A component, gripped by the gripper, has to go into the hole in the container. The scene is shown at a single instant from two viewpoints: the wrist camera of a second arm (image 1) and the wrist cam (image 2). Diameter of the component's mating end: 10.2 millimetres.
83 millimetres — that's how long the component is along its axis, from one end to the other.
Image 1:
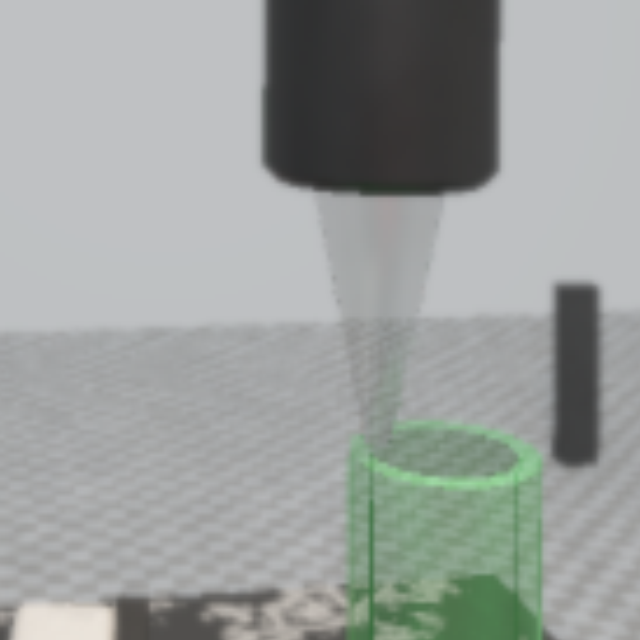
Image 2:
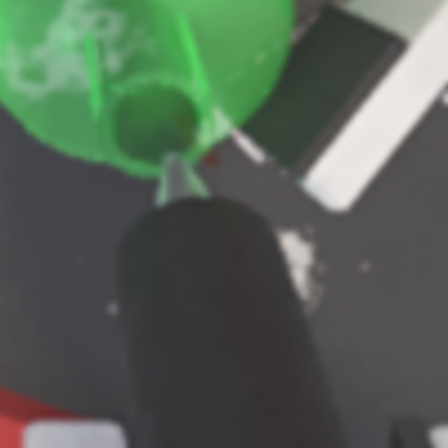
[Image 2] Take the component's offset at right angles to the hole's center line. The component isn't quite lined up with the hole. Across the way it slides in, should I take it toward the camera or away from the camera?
toward

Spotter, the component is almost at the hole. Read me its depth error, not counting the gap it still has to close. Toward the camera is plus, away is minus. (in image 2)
-4.9 mm

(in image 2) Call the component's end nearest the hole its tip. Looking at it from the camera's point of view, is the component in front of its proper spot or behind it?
behind

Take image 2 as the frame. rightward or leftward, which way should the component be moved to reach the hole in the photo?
leftward

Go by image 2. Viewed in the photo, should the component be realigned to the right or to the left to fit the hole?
Left

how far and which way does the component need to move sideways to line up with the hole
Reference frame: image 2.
1.1 mm left
